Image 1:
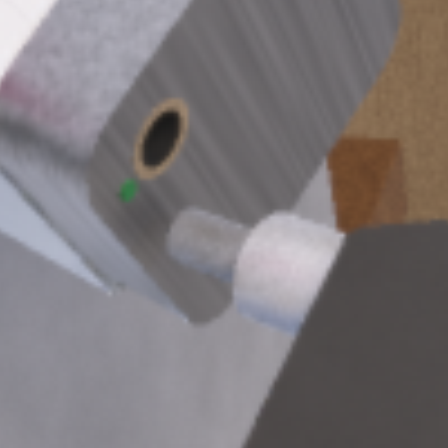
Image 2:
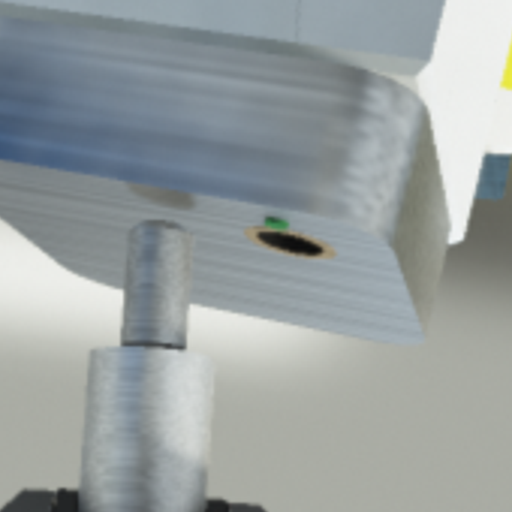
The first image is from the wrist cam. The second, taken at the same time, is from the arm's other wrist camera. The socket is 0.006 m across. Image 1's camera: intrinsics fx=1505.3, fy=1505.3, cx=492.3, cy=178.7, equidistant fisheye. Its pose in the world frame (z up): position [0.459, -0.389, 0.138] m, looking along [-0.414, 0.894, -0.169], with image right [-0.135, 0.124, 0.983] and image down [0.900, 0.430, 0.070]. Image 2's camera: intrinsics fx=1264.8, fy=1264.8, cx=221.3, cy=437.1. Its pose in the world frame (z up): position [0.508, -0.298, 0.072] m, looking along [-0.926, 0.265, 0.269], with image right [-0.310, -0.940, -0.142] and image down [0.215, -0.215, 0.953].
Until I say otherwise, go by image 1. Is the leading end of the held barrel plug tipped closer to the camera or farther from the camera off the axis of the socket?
Farther
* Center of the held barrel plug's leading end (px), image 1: [180, 232]
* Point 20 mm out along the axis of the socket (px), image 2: [232, 470]
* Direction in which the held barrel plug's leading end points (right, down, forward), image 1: [-0.86, -0.27, 0.44]
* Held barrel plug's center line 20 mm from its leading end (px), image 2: [144, 465]
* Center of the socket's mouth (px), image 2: [290, 243]
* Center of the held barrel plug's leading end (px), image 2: [161, 225]
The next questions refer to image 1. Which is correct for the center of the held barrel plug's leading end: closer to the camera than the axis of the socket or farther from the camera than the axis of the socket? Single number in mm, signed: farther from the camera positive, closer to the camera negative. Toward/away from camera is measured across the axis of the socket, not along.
8.4
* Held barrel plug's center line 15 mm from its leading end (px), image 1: [302, 279]
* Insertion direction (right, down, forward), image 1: [-0.86, -0.40, 0.31]
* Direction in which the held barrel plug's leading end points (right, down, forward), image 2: [0.07, -0.99, 0.08]
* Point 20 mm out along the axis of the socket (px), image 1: [339, 227]
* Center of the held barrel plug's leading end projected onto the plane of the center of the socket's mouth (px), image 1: [165, 224]
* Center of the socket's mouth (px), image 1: [161, 138]
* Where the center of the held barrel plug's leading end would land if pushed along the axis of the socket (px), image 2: [167, 205]
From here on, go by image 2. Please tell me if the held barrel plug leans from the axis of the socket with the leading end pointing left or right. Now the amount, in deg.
Left, 11 deg
